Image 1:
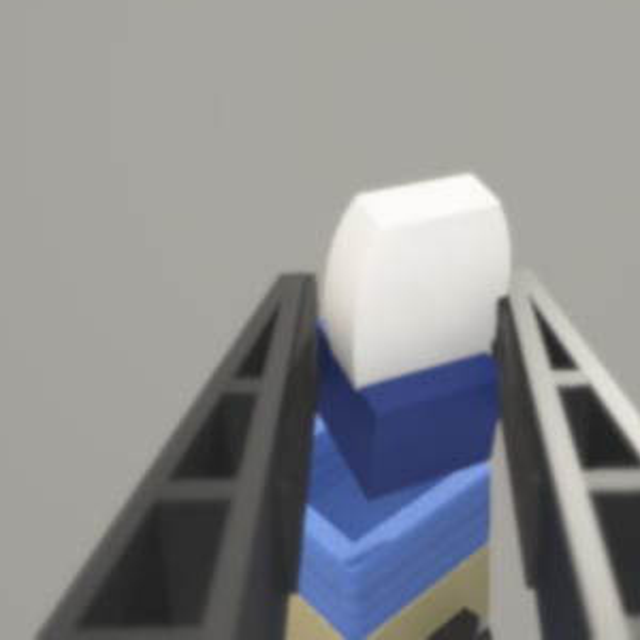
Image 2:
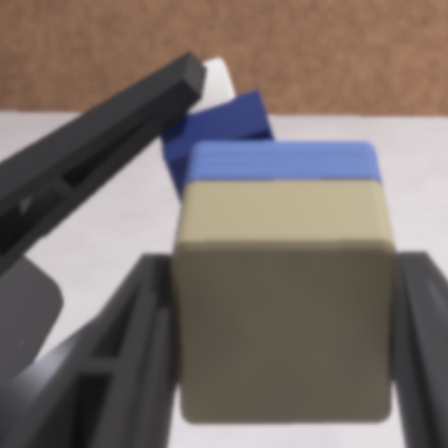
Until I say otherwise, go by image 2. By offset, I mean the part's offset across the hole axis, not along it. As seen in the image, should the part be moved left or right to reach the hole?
Right
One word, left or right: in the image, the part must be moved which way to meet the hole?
right
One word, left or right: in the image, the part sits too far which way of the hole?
left
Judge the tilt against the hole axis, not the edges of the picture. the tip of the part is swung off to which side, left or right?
right
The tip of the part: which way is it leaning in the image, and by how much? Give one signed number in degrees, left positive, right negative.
-9°
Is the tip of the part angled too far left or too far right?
Too far right
